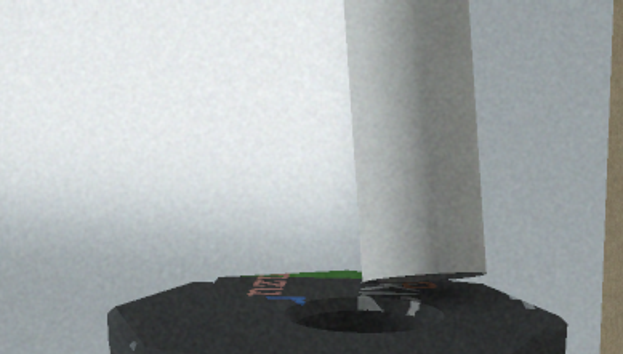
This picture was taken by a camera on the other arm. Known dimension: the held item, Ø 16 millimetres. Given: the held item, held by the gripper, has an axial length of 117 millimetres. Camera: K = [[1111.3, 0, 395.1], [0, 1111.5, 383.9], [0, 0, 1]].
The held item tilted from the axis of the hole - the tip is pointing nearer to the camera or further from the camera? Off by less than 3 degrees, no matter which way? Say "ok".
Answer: Nearer
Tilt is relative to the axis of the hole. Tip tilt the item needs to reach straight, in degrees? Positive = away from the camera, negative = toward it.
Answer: +14.6°
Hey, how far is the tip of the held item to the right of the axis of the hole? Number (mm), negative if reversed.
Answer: 7.4
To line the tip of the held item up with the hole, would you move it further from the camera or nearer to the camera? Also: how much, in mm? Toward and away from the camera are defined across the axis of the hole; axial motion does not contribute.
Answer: Nearer, 11.3 mm
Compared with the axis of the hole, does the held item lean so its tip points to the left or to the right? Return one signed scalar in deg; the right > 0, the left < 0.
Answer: 5.2
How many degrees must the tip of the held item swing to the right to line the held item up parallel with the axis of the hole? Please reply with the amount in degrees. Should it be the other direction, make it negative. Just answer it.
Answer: -5.2
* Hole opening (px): (364, 313)
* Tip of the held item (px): (424, 278)
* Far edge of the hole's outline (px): (366, 299)
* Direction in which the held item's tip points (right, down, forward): [0.07, 1.00, 0.03]
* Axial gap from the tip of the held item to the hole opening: 2.3 mm
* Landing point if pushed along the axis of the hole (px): (424, 295)
